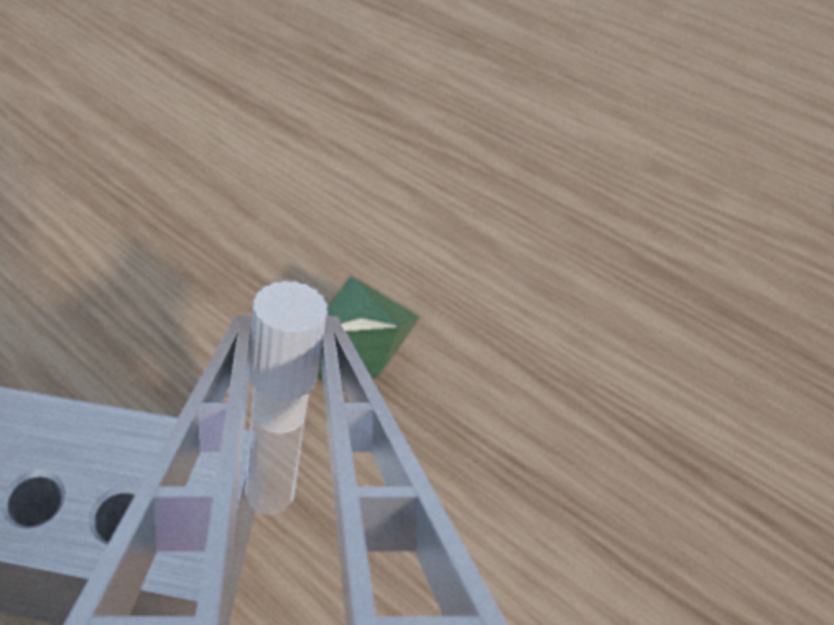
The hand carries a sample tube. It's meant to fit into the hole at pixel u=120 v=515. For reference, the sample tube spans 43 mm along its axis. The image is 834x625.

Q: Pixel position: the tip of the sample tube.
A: (269, 495)
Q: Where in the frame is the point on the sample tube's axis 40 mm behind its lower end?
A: (288, 323)
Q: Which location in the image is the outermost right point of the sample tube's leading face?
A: (290, 492)
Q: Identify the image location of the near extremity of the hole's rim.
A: (122, 541)
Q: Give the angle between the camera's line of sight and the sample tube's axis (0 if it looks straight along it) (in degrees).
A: 35 degrees
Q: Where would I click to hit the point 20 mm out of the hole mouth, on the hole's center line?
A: (104, 451)
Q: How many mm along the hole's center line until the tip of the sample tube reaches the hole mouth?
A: 1.8 mm
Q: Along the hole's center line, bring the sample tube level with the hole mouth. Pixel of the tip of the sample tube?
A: (269, 500)
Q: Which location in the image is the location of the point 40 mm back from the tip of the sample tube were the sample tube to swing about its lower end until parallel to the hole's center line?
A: (265, 349)
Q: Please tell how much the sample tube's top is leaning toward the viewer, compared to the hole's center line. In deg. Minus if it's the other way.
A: -6
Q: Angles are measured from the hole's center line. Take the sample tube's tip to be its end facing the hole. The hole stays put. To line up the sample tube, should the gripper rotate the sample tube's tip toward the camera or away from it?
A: Rotate the tip 6° away from the camera.
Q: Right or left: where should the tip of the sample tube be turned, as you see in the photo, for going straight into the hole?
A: right
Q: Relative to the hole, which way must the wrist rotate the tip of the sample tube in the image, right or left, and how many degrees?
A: Right, 6 degrees
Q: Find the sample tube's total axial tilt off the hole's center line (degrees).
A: 8 degrees
